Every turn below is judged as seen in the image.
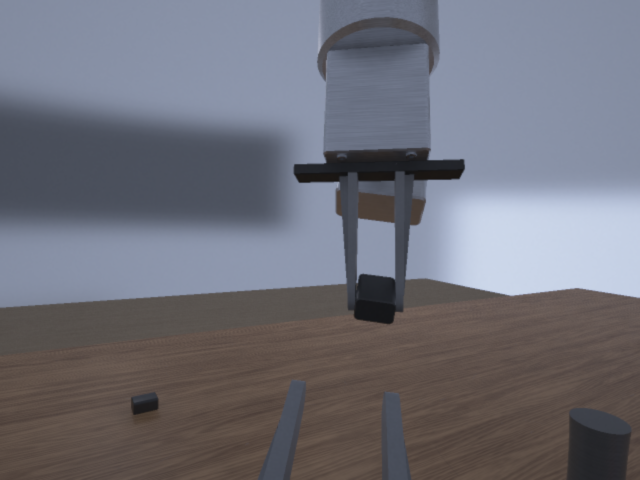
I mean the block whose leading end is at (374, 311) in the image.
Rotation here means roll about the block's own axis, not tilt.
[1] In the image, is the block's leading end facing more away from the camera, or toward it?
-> Toward

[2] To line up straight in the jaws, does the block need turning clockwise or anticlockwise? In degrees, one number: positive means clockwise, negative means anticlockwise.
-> -7

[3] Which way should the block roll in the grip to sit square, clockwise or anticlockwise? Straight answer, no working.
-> Anticlockwise
